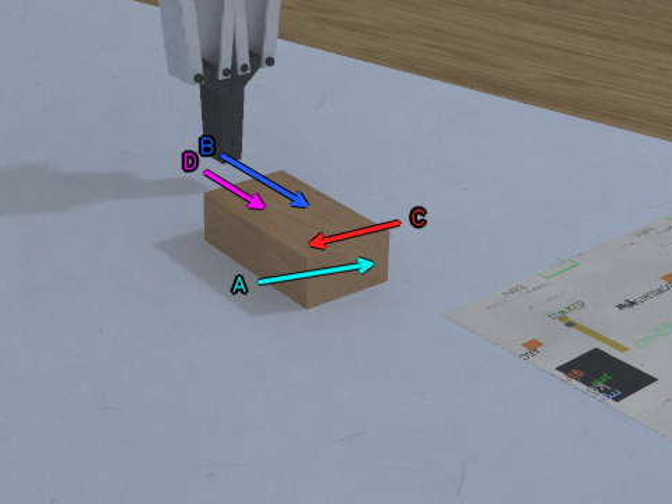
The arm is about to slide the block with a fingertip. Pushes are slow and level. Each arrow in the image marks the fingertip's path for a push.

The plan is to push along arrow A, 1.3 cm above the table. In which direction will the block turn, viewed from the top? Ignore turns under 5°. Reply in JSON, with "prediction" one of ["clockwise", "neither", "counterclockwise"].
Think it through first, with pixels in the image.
The push goes from (259, 282) to (371, 263).
In the image, it goes mostly right.
The center of mass is at (293, 235).
The push's line passes below the center of mass.
Pushing right, below the center of mass, turns it counterclockwise.
Answer: {"prediction": "counterclockwise"}
